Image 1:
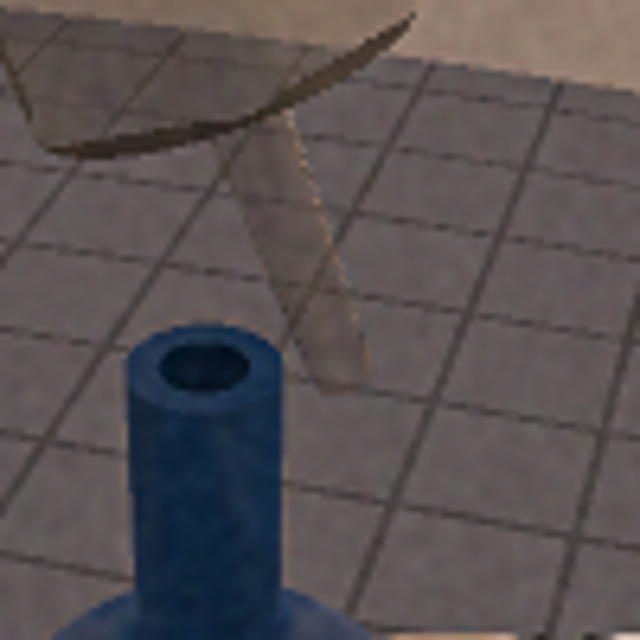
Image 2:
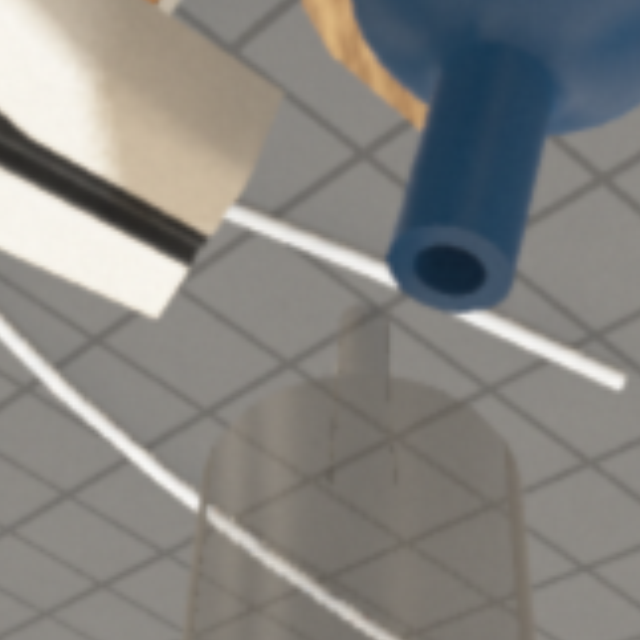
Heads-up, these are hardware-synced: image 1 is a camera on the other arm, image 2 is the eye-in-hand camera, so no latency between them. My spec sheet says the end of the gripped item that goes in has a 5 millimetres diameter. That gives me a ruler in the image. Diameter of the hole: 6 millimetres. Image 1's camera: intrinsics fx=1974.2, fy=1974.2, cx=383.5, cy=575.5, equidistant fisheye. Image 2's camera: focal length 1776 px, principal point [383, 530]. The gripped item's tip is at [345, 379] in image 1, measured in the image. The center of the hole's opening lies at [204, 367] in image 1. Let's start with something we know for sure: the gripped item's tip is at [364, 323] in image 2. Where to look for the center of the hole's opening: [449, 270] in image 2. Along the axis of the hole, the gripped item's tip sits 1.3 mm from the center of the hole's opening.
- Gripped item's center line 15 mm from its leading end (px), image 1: [266, 171]
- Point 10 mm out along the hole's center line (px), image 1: [202, 231]
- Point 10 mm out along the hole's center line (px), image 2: [424, 369]
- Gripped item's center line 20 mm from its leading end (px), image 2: [362, 480]
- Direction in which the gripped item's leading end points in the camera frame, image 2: [0.00, -0.66, 0.75]
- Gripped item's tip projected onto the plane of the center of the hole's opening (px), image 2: [367, 311]
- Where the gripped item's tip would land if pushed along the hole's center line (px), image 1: [344, 396]

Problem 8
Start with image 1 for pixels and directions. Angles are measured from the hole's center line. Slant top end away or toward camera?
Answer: toward

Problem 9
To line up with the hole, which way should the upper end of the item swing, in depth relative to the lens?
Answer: Toward the lens

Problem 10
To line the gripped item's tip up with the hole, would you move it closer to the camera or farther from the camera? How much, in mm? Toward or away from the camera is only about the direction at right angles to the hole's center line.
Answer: 3 mm farther

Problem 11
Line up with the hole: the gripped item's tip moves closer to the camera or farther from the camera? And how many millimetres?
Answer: 3 mm farther
